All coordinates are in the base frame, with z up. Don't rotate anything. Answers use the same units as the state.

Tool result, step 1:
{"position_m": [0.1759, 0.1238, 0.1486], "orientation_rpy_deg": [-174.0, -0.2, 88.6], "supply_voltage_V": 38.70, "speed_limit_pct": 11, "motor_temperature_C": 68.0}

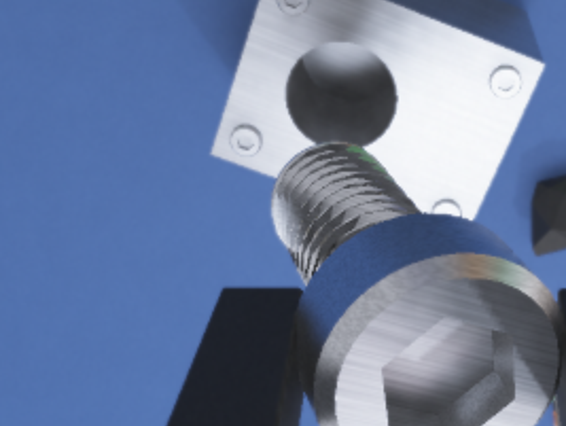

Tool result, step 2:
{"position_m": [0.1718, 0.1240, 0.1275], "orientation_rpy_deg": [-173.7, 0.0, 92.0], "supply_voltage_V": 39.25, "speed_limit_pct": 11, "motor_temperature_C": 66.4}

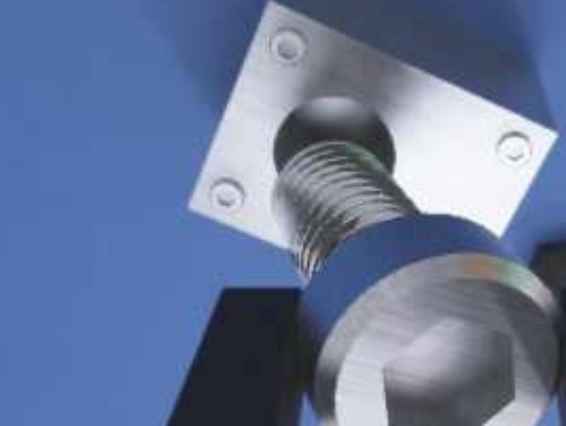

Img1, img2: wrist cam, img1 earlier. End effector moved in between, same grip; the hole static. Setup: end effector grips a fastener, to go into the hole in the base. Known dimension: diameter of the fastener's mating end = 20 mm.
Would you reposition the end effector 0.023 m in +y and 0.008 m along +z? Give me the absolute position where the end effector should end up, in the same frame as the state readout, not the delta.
[0.1718, 0.1470, 0.1355]

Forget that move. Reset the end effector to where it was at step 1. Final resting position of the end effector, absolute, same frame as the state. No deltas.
[0.1759, 0.1238, 0.1486]
